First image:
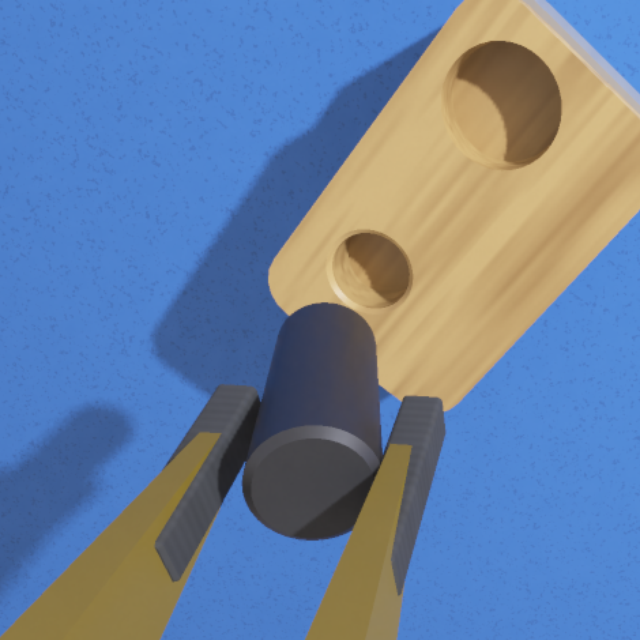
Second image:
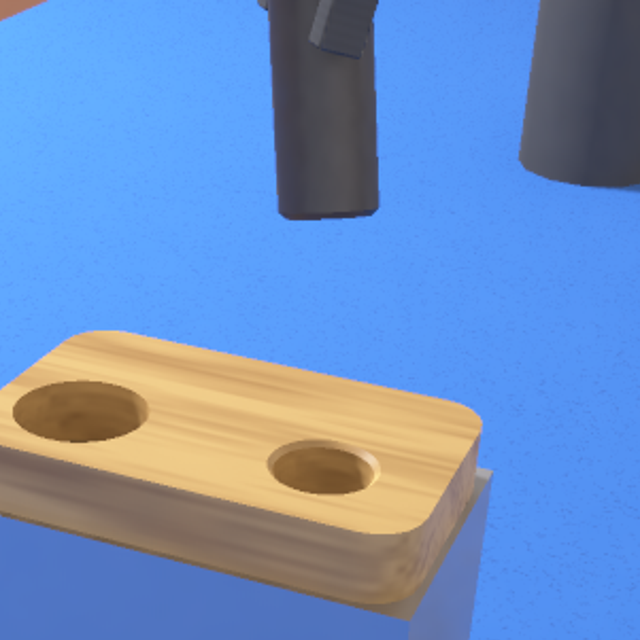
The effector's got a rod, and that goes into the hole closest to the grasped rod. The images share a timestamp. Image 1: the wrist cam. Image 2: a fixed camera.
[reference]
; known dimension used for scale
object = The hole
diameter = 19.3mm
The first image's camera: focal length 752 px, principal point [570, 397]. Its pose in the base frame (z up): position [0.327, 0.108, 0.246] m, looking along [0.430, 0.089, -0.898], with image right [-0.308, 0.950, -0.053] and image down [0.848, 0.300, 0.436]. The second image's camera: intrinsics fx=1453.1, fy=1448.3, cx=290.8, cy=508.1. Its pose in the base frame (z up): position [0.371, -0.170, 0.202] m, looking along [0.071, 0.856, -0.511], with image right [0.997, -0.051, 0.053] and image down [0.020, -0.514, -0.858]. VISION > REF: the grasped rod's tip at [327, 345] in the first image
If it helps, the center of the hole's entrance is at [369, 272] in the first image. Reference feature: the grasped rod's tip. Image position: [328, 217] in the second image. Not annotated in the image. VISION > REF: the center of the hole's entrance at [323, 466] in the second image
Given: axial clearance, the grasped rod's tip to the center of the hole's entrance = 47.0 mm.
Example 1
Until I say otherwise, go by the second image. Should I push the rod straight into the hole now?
No. Tilt the rod's tail end 6° right and 16° closer to the camera, pivoting on its tip. Shift the rod 2.3 mm right and 5.5 mm closer to the camera. Then slide it straight in.
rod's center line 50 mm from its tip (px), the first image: [314, 486]
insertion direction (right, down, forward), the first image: [0.05, -0.44, 0.90]
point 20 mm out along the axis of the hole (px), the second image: [330, 370]
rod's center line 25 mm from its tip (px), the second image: [322, 68]
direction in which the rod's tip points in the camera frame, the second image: [0.05, 0.97, 0.25]
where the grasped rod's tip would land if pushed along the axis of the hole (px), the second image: [312, 451]
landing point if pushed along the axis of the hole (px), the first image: [393, 273]
